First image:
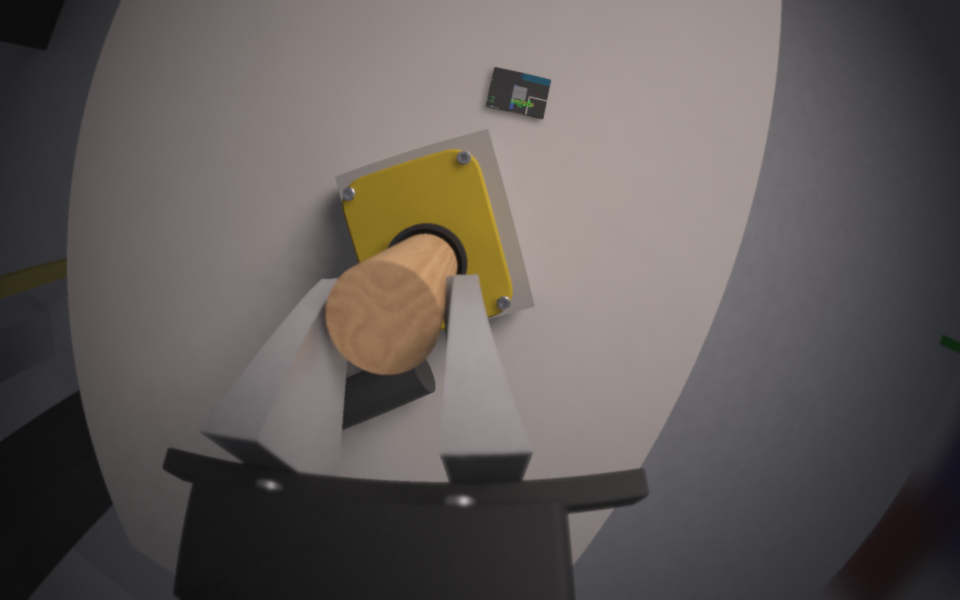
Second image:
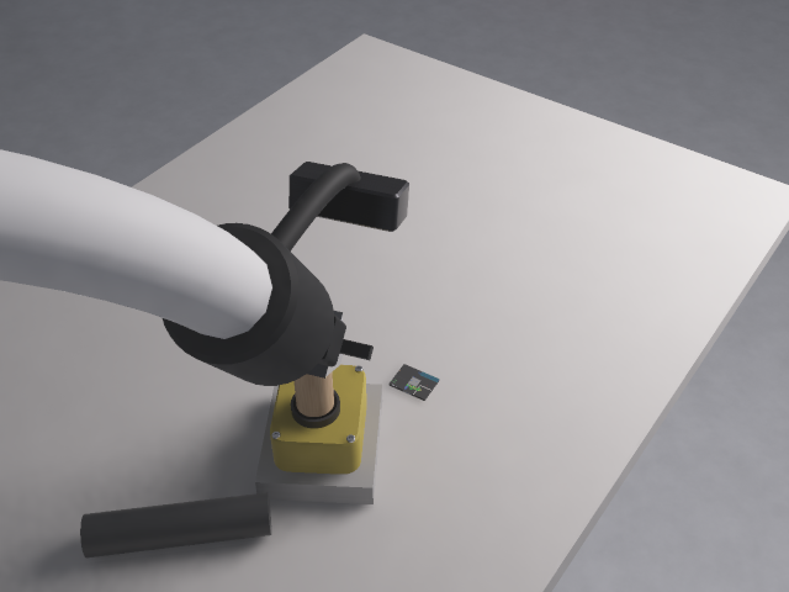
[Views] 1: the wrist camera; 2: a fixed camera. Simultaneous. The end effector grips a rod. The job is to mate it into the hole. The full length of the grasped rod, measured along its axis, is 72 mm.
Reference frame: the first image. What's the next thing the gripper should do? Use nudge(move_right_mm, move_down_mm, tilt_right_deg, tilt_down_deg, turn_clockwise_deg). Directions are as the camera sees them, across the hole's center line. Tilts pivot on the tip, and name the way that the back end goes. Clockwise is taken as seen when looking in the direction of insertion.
nudge(0.0, -0.1, 0, 0, 0)
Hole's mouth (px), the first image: (424, 266)
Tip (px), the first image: (424, 266)
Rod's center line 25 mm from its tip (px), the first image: (414, 278)
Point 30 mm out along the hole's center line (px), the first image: (412, 281)
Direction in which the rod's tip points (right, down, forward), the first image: [-0.01, -0.24, 0.97]
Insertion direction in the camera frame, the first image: [-0.01, -0.25, 0.97]
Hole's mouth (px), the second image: (315, 402)
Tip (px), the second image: (315, 402)
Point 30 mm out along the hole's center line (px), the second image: (312, 373)
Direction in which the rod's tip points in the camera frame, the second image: [0.00, 0.73, 0.69]
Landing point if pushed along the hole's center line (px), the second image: (315, 402)
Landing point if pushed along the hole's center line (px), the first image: (424, 266)
